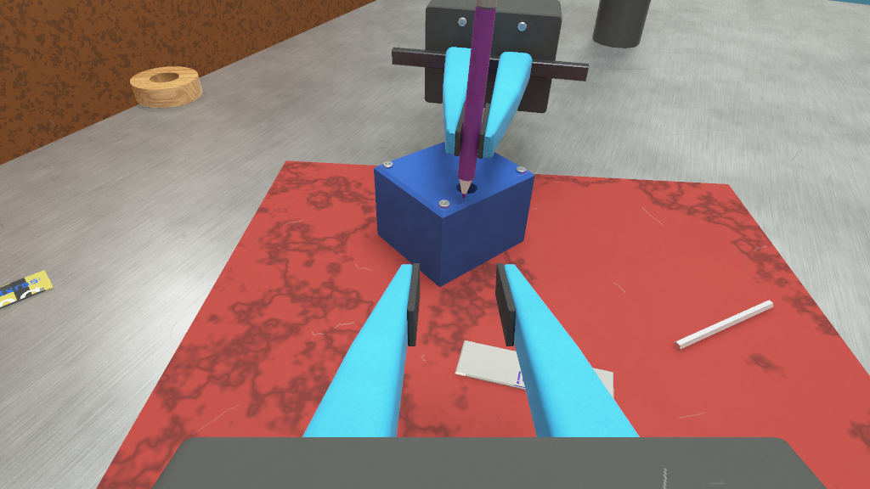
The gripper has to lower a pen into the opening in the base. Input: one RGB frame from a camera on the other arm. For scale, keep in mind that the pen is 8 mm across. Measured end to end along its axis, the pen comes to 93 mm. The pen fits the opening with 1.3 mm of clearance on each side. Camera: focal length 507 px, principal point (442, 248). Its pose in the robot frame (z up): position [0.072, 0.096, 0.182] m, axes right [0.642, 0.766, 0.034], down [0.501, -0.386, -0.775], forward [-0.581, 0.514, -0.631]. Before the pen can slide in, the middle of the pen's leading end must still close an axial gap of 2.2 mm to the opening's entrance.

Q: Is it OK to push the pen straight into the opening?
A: No. Swing the pen's top 2° left and 3° to the near side, pivoting on its bottom. Move the pen 1 mm right and 13 mm to the far side. Then guide it straight in.

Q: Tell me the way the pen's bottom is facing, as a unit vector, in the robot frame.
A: [0.01, -0.06, -1.00]

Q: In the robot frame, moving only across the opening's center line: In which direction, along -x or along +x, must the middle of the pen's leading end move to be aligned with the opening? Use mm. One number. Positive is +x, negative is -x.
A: -8

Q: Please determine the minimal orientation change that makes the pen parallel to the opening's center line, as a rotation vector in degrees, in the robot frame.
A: [4, 1, 0]

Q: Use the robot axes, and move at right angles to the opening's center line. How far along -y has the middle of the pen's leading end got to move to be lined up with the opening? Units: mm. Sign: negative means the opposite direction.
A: -10

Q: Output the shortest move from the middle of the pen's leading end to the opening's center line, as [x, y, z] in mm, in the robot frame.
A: [-8.2, 9.7, 0.0]

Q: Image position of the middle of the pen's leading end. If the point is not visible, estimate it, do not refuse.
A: (463, 197)

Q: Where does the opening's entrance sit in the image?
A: (466, 187)

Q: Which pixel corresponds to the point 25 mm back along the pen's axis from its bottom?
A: (469, 149)

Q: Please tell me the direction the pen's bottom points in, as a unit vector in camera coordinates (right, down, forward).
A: [-0.08, 0.80, 0.59]

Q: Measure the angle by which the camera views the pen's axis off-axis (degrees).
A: 60

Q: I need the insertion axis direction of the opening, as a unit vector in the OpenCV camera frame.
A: [-0.03, 0.77, 0.63]

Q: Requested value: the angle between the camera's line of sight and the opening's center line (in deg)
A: 58

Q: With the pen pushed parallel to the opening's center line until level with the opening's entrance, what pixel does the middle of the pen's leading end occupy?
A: (463, 201)

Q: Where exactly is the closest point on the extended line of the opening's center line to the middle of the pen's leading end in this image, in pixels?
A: (467, 184)
